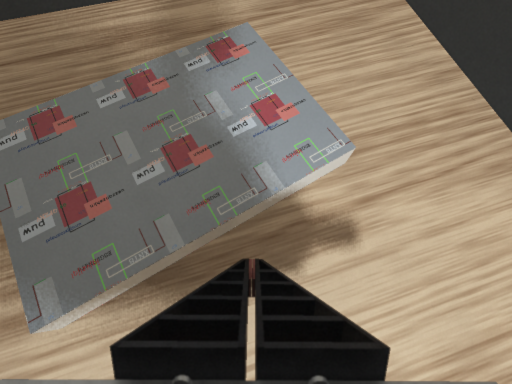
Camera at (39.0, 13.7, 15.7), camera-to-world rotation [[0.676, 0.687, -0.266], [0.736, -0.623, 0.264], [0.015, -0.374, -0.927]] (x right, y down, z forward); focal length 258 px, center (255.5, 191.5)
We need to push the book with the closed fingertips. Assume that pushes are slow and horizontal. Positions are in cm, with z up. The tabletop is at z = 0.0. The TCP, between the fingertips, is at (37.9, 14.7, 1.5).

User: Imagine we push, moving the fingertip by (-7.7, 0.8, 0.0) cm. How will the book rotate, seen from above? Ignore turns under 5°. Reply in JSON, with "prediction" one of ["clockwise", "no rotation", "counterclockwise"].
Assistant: {"prediction": "no rotation"}
